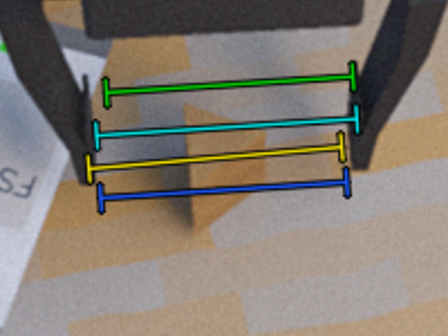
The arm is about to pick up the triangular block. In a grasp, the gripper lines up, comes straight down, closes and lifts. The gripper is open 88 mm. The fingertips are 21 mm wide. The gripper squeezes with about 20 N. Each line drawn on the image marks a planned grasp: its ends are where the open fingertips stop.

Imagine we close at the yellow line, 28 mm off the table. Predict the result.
It's held firmly, and lifts cleanly.
